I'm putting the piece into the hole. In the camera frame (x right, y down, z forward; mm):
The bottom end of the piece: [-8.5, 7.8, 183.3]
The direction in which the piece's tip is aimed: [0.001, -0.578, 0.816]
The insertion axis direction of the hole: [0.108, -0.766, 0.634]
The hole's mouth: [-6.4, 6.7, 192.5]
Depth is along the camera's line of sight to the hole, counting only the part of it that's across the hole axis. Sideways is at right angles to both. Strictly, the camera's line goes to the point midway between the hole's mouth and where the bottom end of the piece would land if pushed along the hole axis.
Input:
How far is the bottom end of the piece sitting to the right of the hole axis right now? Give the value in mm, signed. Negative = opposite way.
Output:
-2.1
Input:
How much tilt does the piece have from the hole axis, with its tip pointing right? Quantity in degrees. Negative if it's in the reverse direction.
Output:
-4
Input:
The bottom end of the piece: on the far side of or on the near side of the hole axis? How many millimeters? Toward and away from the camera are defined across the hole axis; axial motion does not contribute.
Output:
6.2 mm to the near side
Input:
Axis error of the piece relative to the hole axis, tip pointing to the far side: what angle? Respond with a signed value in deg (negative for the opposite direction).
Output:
+16
